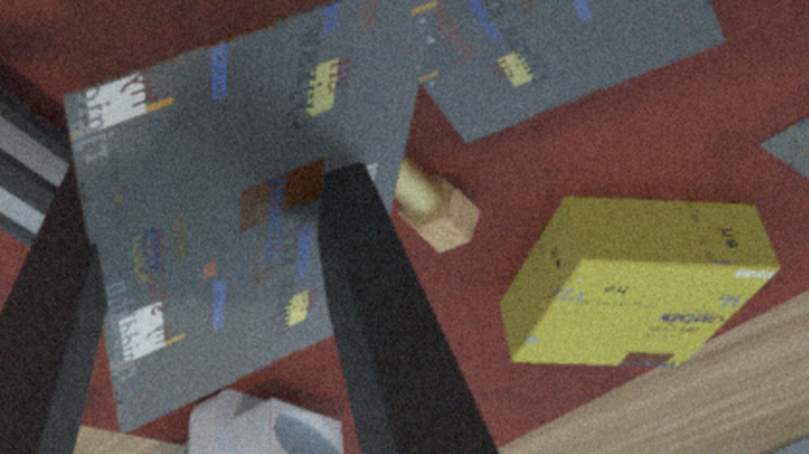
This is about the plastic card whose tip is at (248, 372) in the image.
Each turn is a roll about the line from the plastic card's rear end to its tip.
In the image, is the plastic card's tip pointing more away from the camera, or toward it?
away
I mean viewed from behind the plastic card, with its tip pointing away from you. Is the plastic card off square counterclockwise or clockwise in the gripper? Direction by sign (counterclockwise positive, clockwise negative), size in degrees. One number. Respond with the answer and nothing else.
28.0
